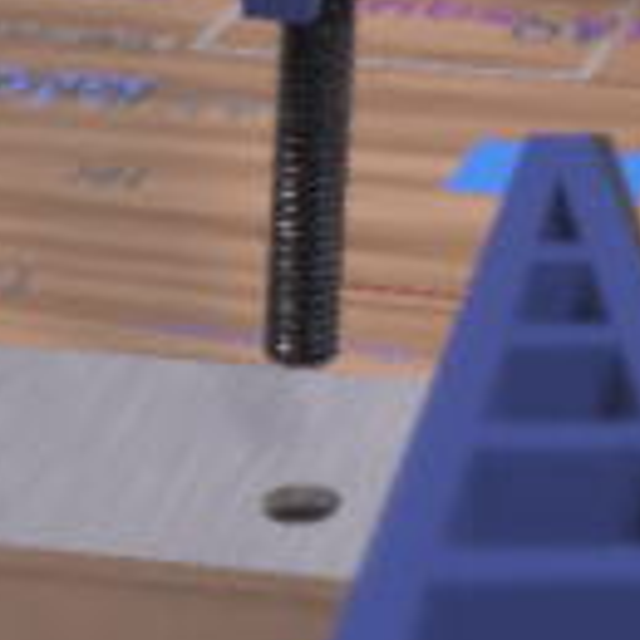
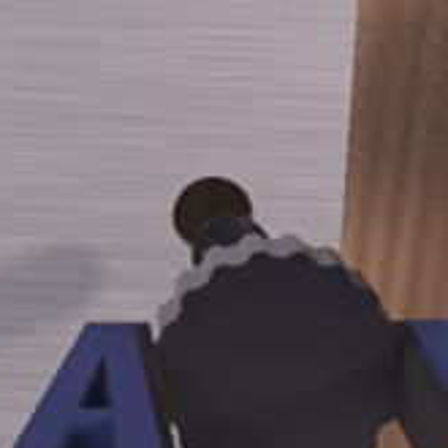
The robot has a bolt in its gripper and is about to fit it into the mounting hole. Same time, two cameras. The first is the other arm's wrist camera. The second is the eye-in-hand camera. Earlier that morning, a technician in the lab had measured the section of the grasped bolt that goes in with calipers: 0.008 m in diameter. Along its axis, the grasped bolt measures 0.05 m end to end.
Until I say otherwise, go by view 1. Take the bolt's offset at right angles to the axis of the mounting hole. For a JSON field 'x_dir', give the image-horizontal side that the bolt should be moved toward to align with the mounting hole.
left

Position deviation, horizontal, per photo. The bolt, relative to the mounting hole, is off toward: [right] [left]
Right

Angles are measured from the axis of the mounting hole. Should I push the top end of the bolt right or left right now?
Left

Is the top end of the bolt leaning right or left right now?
Right
